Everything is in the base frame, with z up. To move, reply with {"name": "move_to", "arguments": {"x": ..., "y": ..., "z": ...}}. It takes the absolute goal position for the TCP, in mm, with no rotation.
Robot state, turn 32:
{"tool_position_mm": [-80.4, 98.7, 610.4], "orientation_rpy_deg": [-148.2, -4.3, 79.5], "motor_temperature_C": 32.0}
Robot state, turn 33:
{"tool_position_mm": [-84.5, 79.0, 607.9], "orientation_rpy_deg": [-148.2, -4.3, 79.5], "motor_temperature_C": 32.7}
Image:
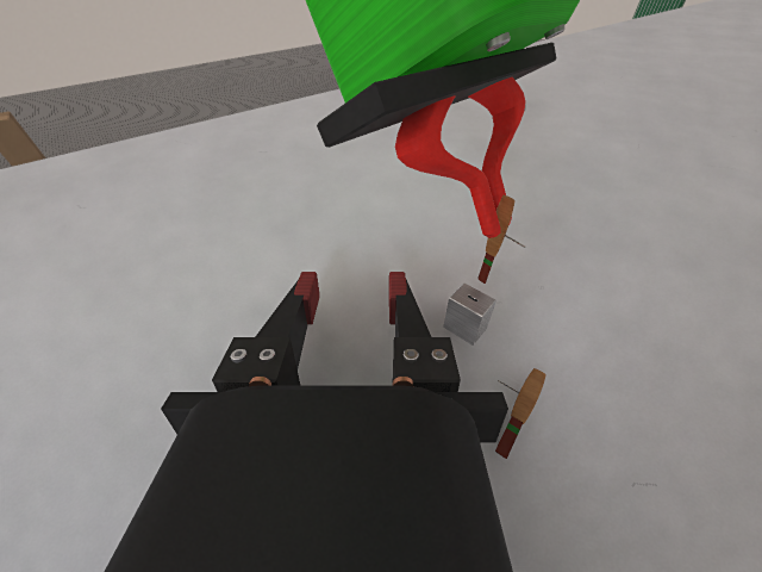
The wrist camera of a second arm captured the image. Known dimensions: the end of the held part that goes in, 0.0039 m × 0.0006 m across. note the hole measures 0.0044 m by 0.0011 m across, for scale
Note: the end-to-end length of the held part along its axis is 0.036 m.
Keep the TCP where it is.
{"name": "move_to", "arguments": {"x": -84.5, "y": 79.0, "z": 607.9}}
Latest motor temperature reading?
32.7 C
